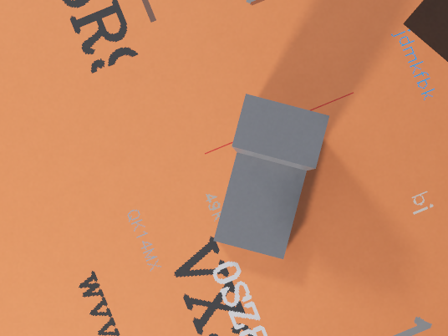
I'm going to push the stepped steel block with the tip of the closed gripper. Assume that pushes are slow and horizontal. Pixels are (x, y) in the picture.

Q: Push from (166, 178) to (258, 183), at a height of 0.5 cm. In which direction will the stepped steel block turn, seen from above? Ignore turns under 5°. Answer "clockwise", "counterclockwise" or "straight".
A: counterclockwise
